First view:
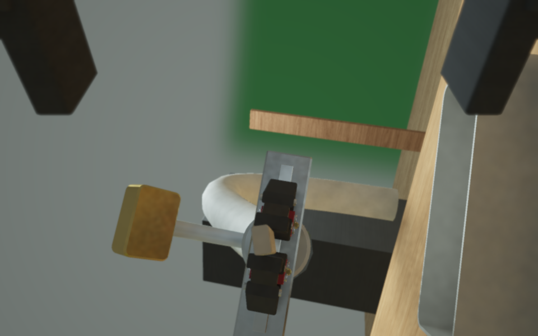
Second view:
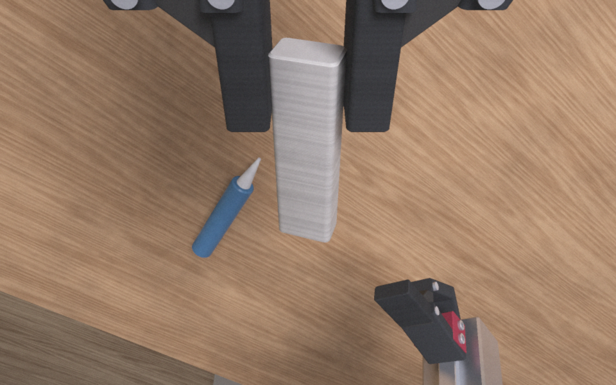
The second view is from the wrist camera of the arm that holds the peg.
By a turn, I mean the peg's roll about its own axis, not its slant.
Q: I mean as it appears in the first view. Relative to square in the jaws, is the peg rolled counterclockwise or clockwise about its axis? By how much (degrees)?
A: 18° counterclockwise

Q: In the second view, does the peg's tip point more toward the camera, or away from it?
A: Away
